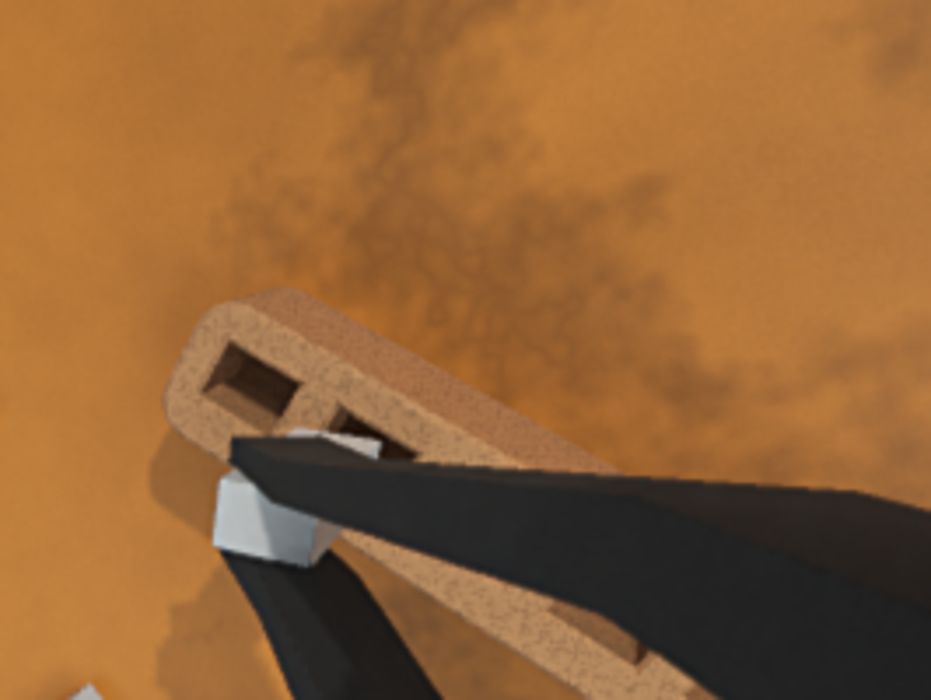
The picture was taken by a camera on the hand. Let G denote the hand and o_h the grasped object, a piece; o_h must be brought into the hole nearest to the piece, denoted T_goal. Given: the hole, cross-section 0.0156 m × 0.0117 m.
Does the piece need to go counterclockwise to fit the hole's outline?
No

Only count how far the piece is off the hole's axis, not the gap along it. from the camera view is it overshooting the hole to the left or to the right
to the left

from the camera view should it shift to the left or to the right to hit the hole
to the right

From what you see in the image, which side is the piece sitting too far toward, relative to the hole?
The left

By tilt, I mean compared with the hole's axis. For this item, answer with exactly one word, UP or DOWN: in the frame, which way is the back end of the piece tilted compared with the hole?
UP
